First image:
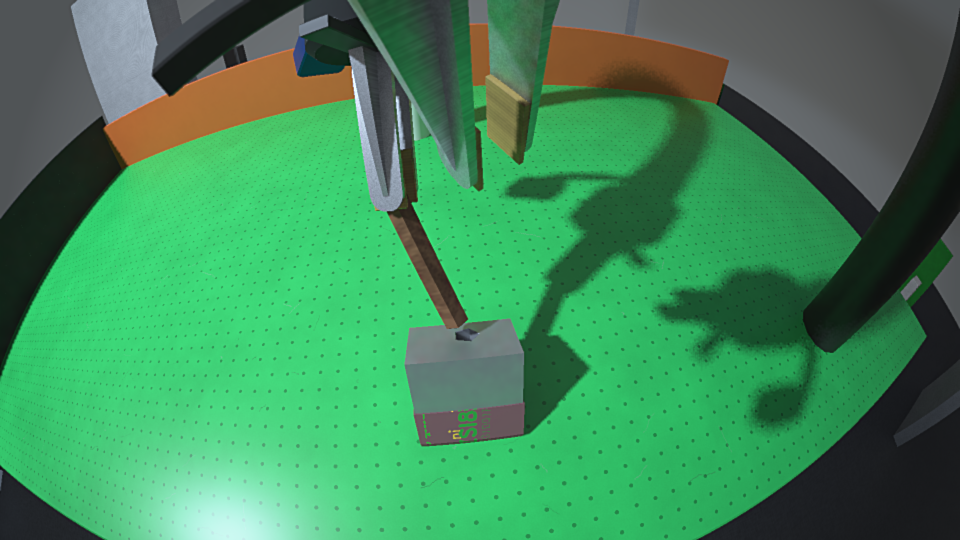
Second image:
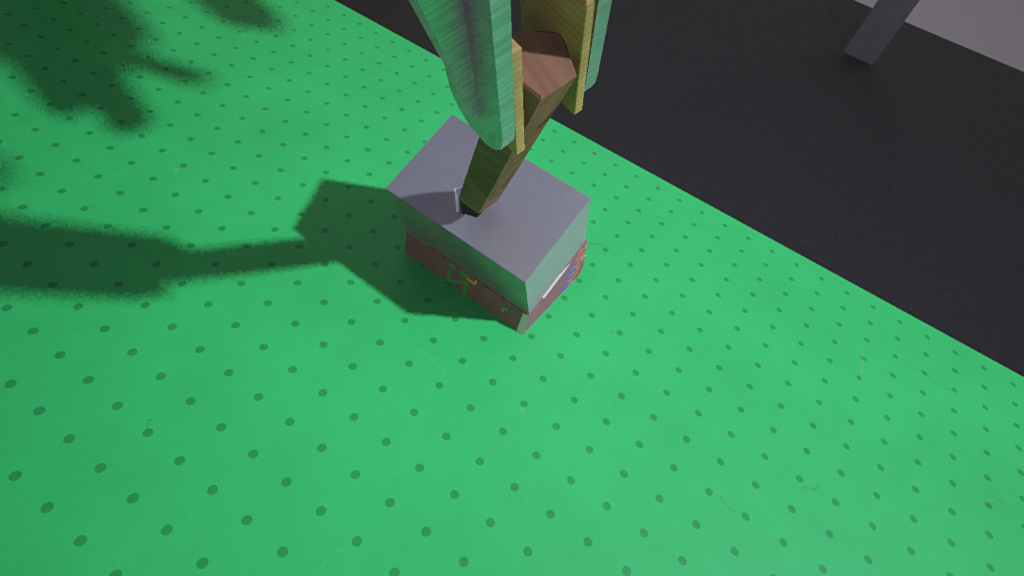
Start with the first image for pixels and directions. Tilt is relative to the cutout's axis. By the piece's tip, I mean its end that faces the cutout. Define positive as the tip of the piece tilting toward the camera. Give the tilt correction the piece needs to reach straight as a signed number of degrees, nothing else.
-3
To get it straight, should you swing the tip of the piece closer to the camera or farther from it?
farther
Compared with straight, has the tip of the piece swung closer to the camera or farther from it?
closer
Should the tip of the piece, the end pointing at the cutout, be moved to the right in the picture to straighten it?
No
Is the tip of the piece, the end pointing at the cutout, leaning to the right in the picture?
Yes
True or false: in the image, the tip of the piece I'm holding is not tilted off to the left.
True
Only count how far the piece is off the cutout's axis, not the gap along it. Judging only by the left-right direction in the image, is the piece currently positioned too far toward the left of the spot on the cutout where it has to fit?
Yes
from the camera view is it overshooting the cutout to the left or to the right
to the left
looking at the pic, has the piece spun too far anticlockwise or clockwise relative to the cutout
clockwise
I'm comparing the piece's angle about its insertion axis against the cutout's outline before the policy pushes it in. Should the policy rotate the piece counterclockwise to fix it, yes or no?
Yes.
